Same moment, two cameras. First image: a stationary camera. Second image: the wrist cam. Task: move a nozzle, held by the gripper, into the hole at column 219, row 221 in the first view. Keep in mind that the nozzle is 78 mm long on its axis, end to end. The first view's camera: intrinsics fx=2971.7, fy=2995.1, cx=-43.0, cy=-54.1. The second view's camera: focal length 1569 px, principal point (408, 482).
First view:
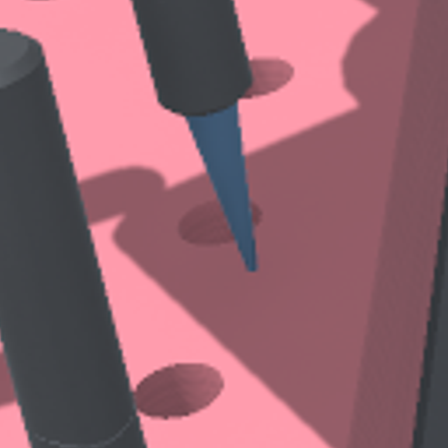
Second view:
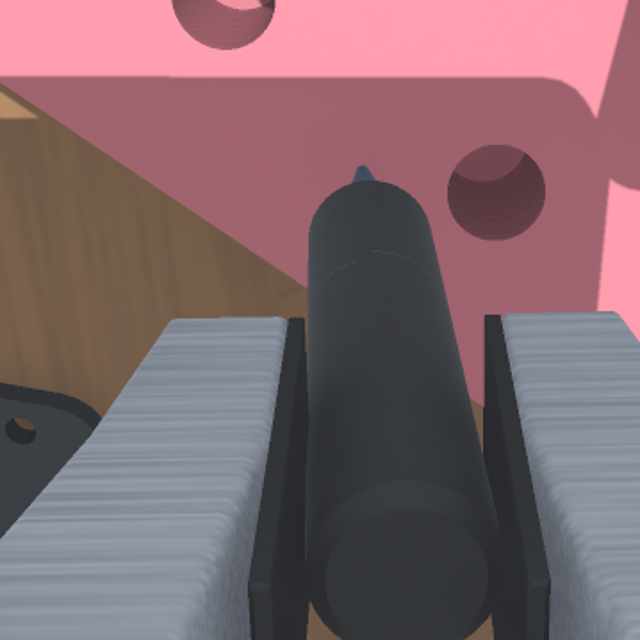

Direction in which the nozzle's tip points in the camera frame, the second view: [-0.05, -0.44, 0.90]
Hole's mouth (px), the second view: (496, 193)
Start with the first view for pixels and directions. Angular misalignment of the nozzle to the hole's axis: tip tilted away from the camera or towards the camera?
Towards
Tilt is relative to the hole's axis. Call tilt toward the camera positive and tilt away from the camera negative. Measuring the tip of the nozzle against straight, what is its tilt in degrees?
+2°
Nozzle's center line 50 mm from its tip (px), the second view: (384, 370)
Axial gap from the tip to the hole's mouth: 1.1 mm
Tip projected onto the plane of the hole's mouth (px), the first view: (254, 277)
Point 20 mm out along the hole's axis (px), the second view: (511, 260)
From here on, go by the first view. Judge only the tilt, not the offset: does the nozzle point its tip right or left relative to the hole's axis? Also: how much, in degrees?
Right, 1 degree
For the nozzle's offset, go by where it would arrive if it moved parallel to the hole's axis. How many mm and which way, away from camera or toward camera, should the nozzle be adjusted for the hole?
12.8 mm away from the camera.
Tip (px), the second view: (362, 171)
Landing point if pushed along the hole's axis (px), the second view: (362, 168)
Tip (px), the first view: (252, 269)
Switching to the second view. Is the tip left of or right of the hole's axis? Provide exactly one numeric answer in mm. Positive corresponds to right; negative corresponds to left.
-12.4
